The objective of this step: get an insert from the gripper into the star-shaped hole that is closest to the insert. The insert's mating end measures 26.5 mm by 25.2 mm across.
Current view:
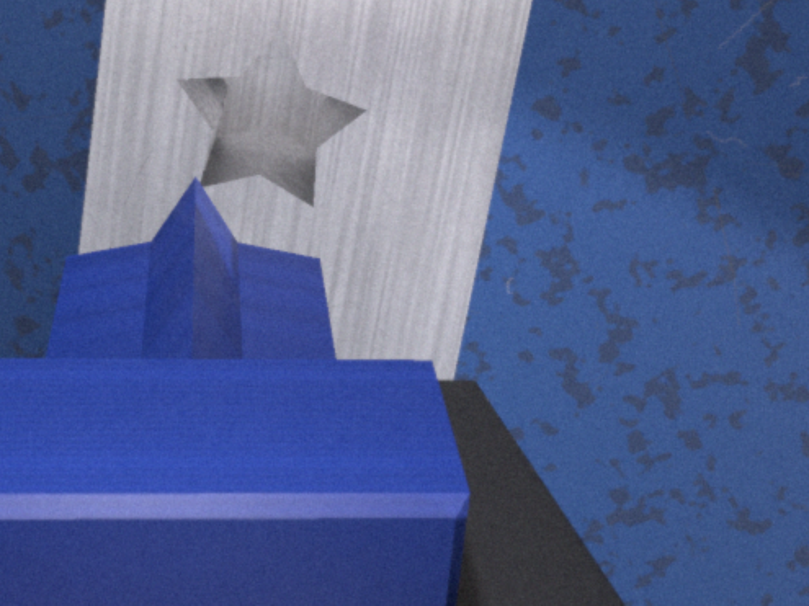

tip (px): (193, 292)
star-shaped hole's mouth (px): (267, 123)
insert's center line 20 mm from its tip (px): (190, 423)
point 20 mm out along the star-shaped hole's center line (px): (253, 181)
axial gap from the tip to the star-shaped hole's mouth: 45.3 mm
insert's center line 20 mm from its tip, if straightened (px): (160, 406)
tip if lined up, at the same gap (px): (231, 281)
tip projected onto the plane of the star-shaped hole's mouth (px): (239, 132)

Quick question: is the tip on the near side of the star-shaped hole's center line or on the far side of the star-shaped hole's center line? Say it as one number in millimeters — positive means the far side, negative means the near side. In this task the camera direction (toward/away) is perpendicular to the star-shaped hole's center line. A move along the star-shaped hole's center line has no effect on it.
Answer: 2.4

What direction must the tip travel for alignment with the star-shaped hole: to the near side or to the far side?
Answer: near side

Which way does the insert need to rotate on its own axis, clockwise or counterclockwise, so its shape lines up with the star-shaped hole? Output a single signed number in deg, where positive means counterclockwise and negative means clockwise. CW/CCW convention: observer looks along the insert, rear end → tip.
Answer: -6

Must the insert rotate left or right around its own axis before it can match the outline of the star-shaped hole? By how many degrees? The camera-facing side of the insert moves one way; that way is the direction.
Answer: 6 degrees right

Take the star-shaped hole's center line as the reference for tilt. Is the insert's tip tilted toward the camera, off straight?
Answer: Yes.
